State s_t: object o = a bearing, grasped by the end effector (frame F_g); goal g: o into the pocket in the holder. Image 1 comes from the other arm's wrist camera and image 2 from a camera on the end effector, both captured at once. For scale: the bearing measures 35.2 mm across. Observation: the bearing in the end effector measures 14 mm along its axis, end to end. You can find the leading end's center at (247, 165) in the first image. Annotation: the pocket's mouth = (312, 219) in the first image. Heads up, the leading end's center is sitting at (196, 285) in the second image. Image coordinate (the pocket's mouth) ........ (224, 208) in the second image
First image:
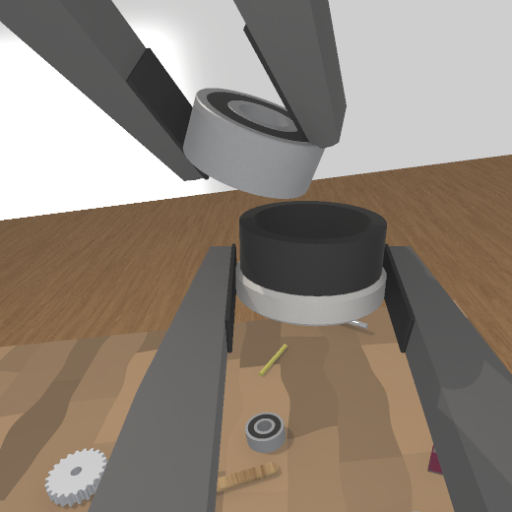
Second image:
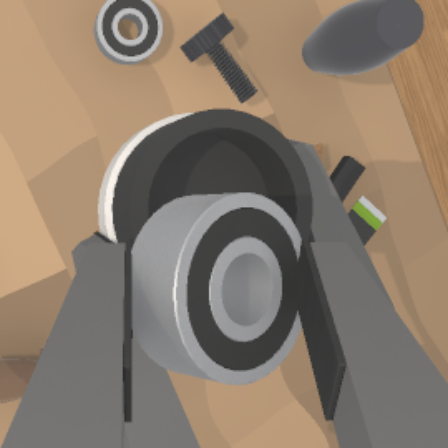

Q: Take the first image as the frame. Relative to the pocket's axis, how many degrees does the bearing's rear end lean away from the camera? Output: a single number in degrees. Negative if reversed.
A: -10

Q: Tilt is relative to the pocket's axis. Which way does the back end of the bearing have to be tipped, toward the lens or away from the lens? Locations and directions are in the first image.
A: Away from the lens

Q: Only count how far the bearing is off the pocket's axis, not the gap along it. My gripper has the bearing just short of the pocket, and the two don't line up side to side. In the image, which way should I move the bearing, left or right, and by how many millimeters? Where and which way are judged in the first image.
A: Right, 19 mm

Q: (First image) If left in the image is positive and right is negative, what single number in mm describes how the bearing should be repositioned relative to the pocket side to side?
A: -19 mm

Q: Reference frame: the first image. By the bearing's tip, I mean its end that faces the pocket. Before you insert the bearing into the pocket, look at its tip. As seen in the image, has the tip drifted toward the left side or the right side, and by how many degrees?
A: The left side, 19 degrees

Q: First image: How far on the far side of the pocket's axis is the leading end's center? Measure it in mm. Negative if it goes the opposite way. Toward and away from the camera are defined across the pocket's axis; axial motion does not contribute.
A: -8

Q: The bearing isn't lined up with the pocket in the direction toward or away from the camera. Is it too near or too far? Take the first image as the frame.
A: Too near
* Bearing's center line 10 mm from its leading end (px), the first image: (259, 129)
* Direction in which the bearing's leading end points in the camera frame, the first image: [-0.32, 0.79, 0.52]
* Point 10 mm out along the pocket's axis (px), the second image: (243, 207)
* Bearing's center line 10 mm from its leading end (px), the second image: (232, 288)
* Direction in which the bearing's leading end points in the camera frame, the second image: [-0.62, -0.06, 0.78]
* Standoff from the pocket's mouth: 17 mm
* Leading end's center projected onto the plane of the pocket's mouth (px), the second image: (167, 279)
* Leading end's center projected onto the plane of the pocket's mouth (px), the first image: (248, 226)
